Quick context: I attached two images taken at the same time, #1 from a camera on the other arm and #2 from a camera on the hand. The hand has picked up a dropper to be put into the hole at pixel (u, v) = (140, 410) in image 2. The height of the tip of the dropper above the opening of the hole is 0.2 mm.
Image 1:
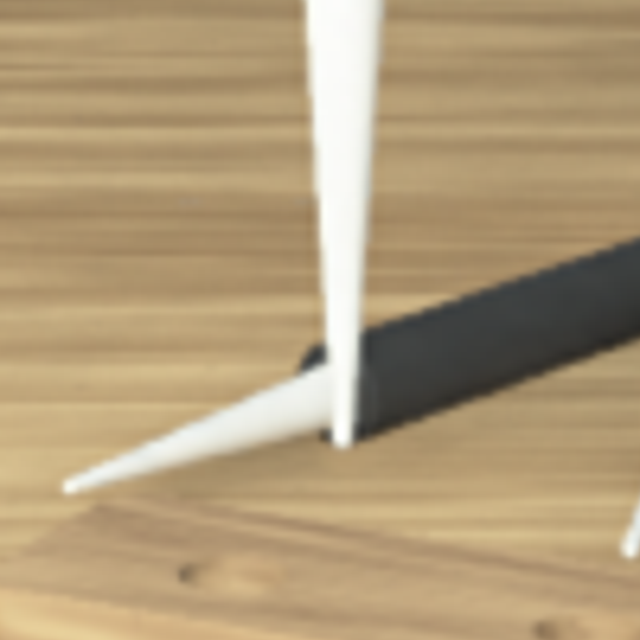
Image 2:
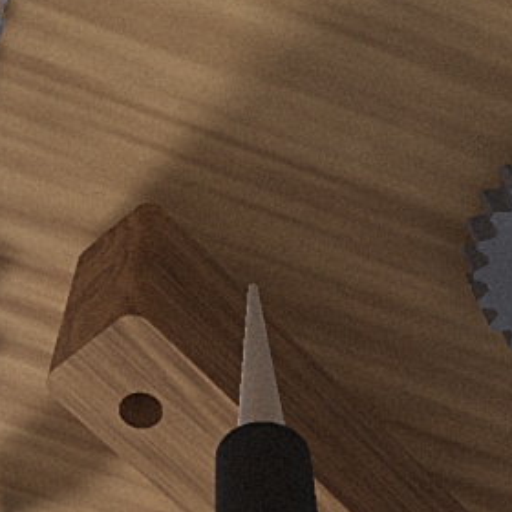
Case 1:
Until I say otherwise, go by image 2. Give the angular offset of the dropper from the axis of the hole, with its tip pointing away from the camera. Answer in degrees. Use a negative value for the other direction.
0
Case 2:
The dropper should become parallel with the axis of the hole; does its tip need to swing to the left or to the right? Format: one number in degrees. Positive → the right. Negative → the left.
0
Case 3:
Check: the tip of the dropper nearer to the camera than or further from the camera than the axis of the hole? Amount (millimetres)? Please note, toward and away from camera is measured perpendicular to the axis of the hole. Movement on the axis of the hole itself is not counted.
29.4 mm nearer
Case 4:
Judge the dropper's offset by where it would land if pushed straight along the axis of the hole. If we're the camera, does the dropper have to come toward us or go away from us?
away from us
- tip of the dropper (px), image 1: (343, 442)
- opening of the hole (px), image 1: (233, 574)
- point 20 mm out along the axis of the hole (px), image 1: (232, 330)
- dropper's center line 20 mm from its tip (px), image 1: (344, 217)
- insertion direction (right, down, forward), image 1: [-0.01, 0.95, 0.32]
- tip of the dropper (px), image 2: (253, 287)
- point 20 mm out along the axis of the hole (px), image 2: (133, 477)
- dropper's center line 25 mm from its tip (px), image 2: (257, 363)
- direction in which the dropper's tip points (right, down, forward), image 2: [0.10, -0.45, 0.89]
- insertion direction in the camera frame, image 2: [0.10, -0.45, 0.89]
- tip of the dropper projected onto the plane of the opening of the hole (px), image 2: (252, 286)
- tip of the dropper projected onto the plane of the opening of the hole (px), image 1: (343, 443)
